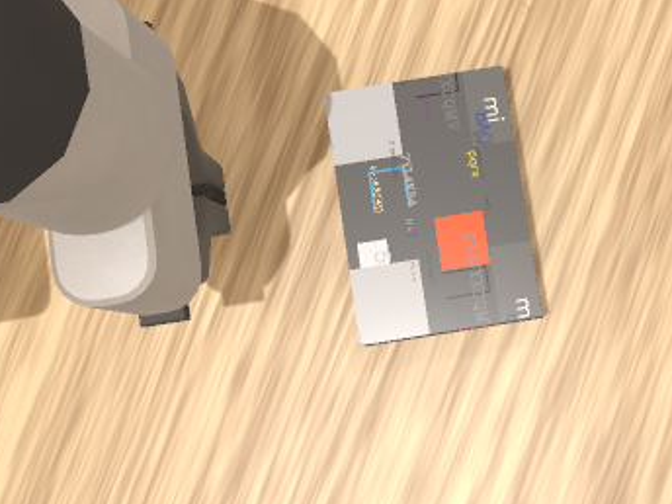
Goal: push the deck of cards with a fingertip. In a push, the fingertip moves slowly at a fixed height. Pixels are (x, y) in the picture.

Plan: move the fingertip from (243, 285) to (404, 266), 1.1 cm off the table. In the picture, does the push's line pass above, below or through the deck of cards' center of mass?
Below it

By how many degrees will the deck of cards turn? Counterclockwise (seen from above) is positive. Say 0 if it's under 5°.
12
